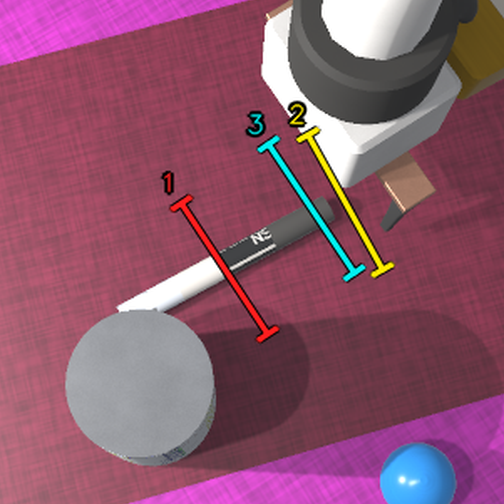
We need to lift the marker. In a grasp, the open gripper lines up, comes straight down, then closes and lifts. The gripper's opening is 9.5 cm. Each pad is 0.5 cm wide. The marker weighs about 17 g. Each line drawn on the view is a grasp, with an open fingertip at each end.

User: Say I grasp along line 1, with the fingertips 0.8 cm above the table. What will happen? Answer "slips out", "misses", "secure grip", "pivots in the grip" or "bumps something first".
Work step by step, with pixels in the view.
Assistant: Open fingertips: (181, 203) and (267, 334)
Way in: clear.
The fingers overlap it by 0.8 cm from their tips.
Width at the pads: 1.5 cm
Once gripped, the pads press on it about 5° from head-on.
Weight: about 17 g
Center of mass: (227, 262), 0.3 cm horizontally from the middle of where it's gripped
The pads can hold that.
Answer: secure grip
